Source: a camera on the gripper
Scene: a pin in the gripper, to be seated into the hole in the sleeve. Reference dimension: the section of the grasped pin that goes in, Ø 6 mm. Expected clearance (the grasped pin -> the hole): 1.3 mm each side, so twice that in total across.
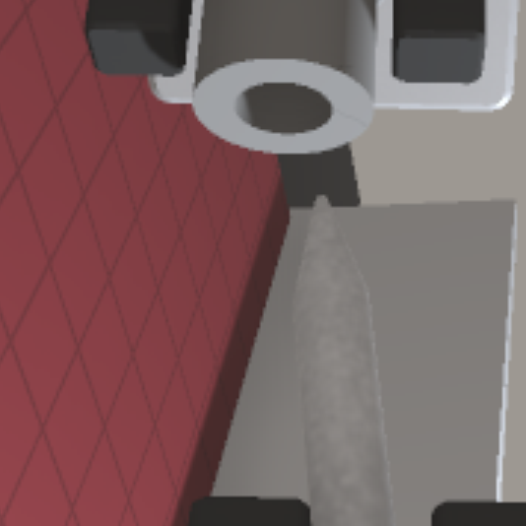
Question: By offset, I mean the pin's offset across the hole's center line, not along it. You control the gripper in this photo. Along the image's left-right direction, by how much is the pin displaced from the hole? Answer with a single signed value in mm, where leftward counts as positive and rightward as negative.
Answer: -3.6 mm

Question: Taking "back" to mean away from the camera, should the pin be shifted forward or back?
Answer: back

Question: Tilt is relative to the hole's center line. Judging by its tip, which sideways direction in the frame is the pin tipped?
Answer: Left

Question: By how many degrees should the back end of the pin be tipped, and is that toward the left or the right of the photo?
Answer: 7°, toward the left.

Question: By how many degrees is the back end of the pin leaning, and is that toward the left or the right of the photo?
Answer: 7°, toward the right.
